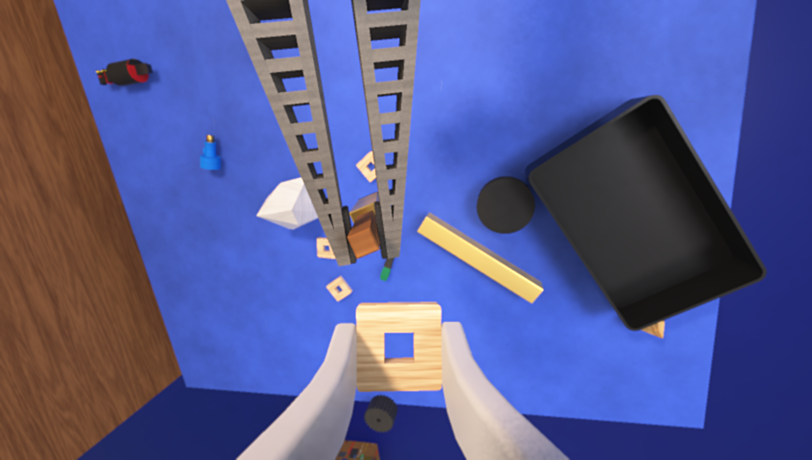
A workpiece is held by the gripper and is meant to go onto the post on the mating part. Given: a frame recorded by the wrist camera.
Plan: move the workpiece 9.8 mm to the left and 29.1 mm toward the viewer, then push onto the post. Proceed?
Not yet. Tilt the workpiece's rear end 3° to the right and 12° away from the viewer, pivoting on its leading end. Turn it 22° anticlockwise, as seen from its rear end. Then make that move, and slide it straight on.
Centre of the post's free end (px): [363, 243]
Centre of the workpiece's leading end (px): [399, 343]
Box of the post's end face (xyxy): [349, 230, 377, 257]
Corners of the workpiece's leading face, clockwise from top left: [358, 302], [438, 301], [440, 383], [358, 385]
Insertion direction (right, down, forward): [-0.08, -0.16, 0.98]

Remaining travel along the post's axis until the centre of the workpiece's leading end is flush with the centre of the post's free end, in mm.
Unclear from nearly end-on: roughly 0 to 7 mm. A look from the side would settle it.
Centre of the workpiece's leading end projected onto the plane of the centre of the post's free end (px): [398, 336]
